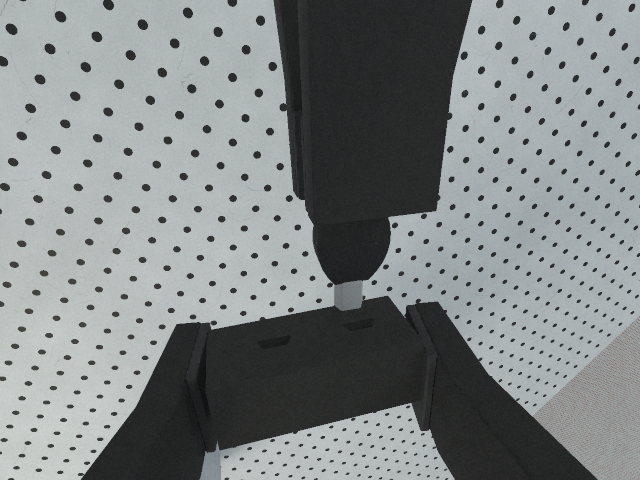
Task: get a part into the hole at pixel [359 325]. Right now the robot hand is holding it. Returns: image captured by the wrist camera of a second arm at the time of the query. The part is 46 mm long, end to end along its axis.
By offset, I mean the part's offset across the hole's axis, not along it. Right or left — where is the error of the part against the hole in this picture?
Left
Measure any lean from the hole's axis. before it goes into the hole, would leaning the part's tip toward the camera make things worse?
no
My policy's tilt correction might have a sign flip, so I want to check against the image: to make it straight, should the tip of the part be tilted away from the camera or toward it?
The tip should be tilted toward the camera.
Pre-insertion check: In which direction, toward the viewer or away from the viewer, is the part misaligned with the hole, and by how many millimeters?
Away from the viewer, 7.1 mm
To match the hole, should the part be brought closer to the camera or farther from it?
Closer
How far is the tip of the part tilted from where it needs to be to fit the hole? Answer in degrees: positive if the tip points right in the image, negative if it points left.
-3°
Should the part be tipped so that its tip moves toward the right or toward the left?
Its tip should move toward the right.
